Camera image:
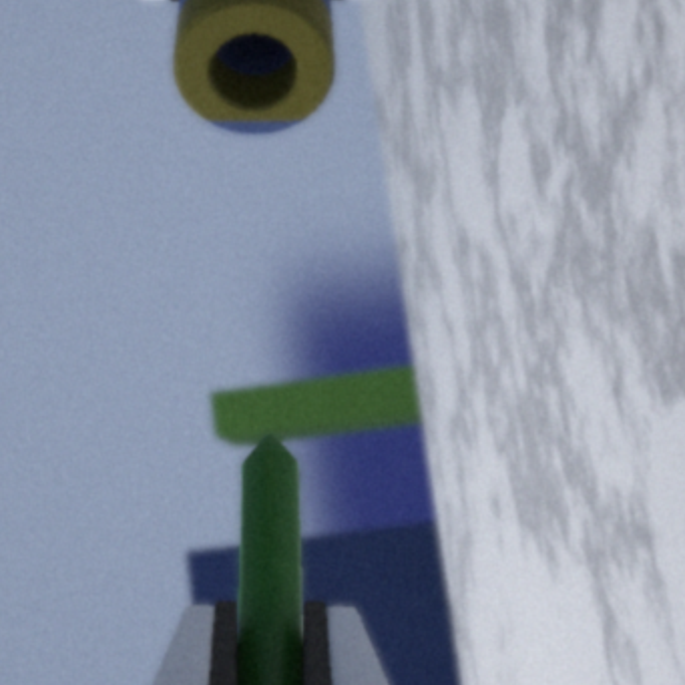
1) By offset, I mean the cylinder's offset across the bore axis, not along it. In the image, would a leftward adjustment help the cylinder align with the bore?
Yes

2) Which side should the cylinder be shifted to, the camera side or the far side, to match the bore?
The camera side, 45.7 mm.

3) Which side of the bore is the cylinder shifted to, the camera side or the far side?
The far side, 45.7 mm.

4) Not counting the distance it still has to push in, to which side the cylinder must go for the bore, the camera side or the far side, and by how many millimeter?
To the camera side, 45.7 mm.
